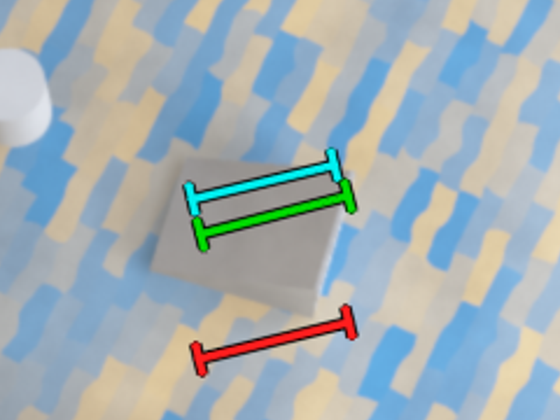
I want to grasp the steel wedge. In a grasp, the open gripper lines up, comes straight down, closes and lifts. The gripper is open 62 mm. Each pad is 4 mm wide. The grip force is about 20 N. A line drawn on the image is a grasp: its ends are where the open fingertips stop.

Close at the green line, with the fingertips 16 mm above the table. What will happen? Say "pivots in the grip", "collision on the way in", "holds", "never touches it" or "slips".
collision on the way in
